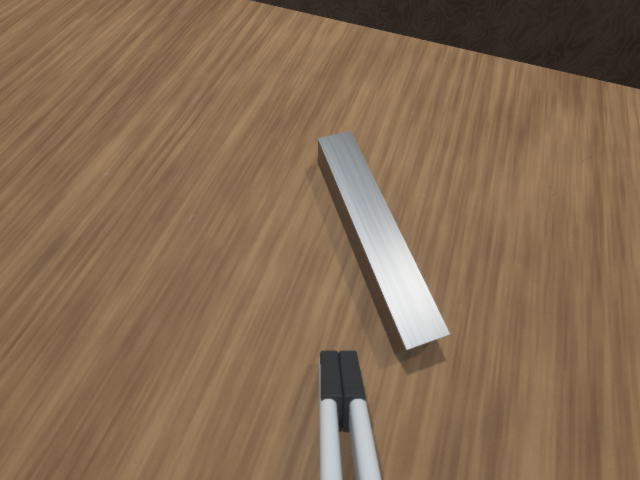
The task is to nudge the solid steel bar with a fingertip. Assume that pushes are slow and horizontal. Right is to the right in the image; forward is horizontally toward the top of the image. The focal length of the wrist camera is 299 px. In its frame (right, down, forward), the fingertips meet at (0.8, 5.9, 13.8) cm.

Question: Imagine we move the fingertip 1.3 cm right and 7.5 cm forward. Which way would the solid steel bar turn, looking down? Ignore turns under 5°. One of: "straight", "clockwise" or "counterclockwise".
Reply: straight

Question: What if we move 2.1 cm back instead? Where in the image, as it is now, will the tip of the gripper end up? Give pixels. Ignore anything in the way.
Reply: (339, 418)

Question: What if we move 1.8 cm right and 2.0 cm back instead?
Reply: (380, 415)
